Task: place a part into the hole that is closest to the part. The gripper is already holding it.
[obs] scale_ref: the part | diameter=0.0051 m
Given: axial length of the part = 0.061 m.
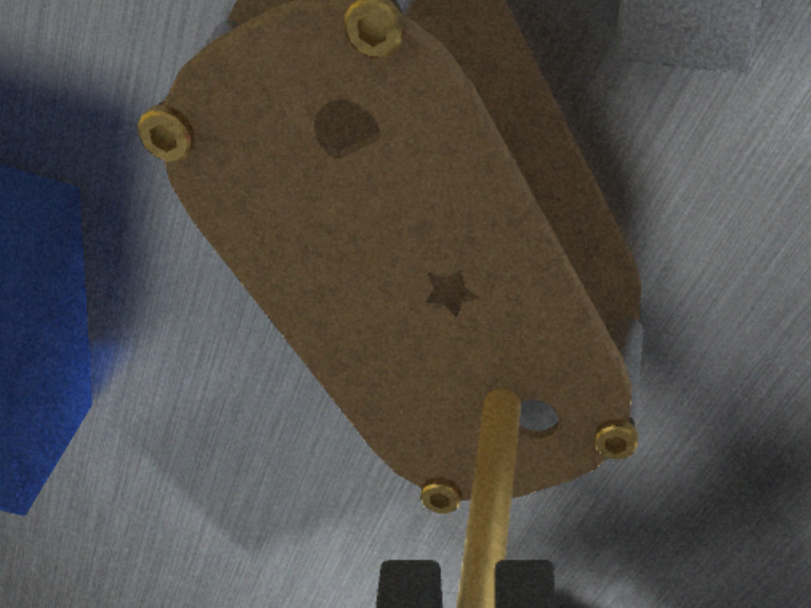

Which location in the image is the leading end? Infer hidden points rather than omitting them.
(502, 404)
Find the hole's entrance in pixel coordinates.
(533, 422)
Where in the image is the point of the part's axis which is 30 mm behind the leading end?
(483, 560)
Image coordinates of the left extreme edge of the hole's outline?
(509, 417)
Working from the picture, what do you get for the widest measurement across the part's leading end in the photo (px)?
37 px
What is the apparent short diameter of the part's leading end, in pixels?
29 px
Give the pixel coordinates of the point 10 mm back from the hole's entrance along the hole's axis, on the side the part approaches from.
(525, 469)
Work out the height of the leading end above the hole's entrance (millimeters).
1.4 mm
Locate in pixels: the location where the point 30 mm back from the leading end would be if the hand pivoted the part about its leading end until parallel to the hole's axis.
(469, 561)
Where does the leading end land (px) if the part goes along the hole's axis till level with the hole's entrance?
(503, 397)
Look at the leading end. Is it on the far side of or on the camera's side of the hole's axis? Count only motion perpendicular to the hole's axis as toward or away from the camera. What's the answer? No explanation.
camera's side
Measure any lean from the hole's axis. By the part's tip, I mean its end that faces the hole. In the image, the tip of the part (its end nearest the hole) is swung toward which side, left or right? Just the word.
left
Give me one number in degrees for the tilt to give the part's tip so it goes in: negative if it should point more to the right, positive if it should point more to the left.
-3.3°
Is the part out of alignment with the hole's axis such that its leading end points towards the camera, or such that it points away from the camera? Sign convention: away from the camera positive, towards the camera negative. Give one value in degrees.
1.1
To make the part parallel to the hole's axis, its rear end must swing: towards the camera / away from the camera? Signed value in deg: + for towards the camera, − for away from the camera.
-1.1
